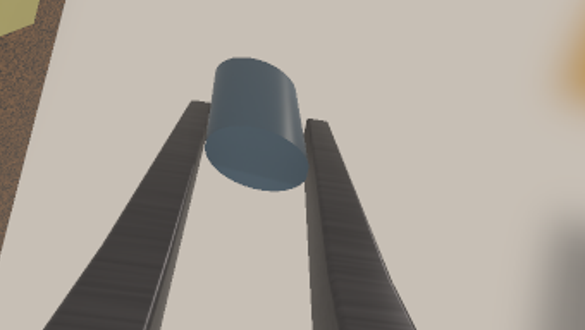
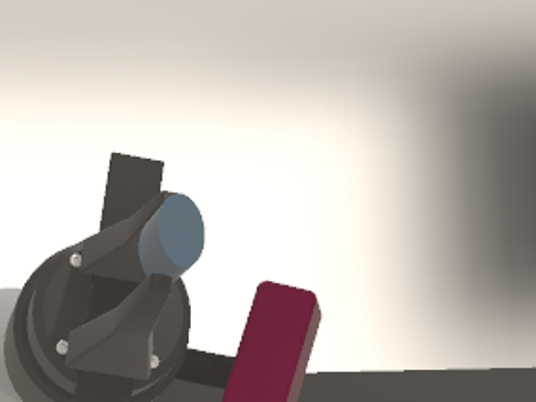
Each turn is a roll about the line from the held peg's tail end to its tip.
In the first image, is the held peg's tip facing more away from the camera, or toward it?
Away
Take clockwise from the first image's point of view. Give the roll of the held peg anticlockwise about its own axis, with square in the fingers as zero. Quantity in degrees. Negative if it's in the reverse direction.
-15
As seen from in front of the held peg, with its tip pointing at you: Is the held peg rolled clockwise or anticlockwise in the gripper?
Anticlockwise
